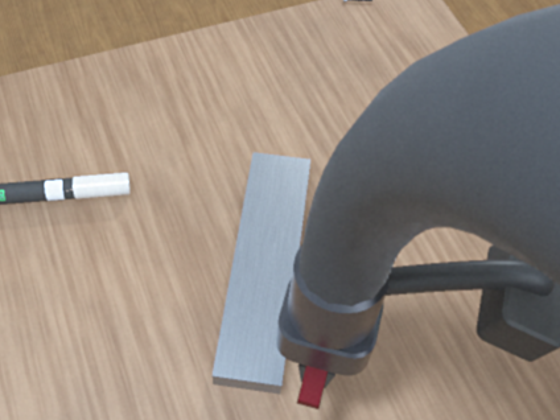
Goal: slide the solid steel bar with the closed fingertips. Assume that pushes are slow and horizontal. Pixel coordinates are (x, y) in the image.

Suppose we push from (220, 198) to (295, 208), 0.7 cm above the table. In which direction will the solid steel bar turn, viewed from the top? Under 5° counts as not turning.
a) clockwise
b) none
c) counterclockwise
a
